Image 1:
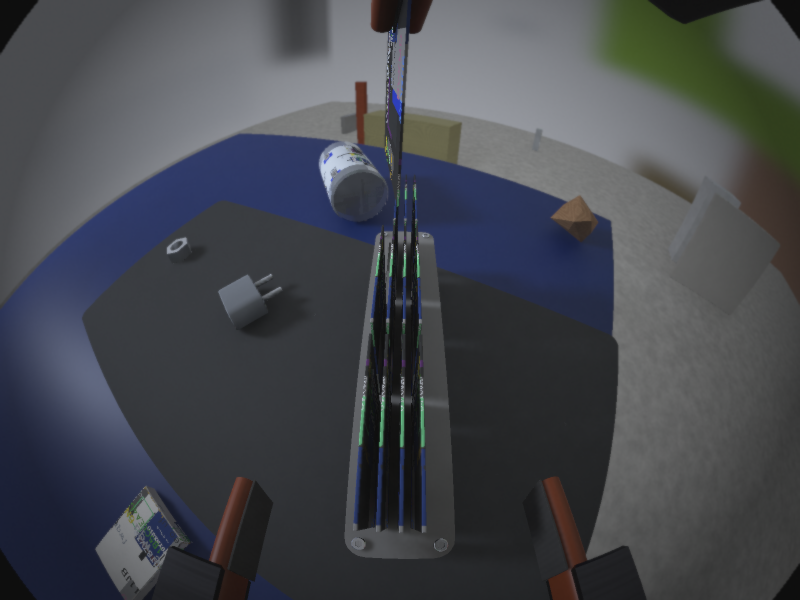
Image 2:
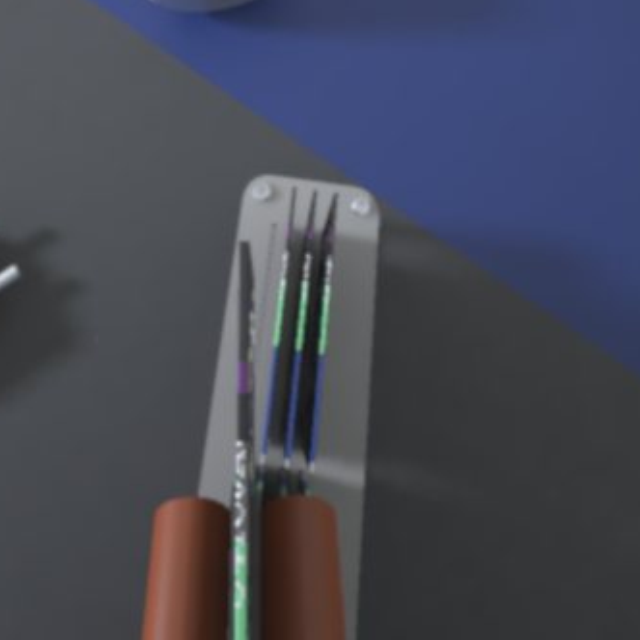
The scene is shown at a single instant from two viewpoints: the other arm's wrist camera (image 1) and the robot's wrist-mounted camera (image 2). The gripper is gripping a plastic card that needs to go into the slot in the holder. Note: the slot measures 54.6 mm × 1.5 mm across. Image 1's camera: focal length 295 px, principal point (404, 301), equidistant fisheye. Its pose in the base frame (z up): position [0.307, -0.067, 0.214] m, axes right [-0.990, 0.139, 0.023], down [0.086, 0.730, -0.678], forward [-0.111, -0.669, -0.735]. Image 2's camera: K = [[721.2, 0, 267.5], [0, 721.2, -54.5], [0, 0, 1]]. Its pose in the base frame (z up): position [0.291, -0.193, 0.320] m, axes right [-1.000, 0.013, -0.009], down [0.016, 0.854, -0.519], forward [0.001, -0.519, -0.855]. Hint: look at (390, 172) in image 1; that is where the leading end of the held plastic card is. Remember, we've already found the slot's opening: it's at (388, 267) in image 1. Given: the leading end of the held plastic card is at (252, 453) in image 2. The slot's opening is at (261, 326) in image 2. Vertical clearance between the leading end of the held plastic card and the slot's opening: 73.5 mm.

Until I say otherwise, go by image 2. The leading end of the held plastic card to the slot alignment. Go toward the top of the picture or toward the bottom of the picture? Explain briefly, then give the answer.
Tip at (252, 453), slot at (261, 326)
Gap along the axis ≈ 73.5 mm
Pushed straight in, it lands at (260, 430)
Its miss has a component of 103.9 px toward the bottom of the picture
Scale that way ≈ 4.31 px/mm
Offset = 103.9 / 4.31 = 24.1 mm
Answer: up
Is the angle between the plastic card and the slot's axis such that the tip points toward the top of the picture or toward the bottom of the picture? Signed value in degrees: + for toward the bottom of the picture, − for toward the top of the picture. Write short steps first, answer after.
Tip at (252, 453)
50 mm back along its center line: (248, 528)
If it were straight, that would be at (240, 488)
The difference has a component of 39.7 px toward the bottom of the picture
At about 11.06 px/mm, that's 39.7 / 11.06 = 3.6 mm
Its upper end leans asin(3.6 / 50) = 4° that way, so its tip points toward the top of the picture
Answer: -4
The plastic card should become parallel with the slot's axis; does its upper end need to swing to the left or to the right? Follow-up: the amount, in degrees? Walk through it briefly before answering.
Tip at (252, 453)
50 mm back along its center line: (248, 528)
If it were straight, that would be at (240, 488)
The difference has a component of 8.8 px to the right
At about 8.78 px/mm, that's 8.8 / 8.78 = 1.0 mm
Its upper end leans asin(1.0 / 50) = 1° that way, so its tip points to the left
Answer: left, 1°
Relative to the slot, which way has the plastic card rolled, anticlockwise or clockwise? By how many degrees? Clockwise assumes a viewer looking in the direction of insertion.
anticlockwise, 8°
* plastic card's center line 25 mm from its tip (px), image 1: (392, 115)
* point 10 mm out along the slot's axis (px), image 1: (387, 255)
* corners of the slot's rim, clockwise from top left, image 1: (389, 243), (391, 243), (387, 298), (384, 298)
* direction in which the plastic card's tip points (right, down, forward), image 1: [-0.05, 0.62, 0.78]
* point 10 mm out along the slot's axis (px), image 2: (261, 323)
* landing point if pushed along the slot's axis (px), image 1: (391, 295)
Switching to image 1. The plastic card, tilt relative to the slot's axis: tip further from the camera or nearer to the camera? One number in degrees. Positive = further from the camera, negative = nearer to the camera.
4
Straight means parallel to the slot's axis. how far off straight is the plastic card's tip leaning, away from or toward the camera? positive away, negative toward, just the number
+4°
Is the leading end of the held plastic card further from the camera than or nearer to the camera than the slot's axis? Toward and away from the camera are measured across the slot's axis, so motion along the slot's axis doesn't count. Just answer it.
nearer
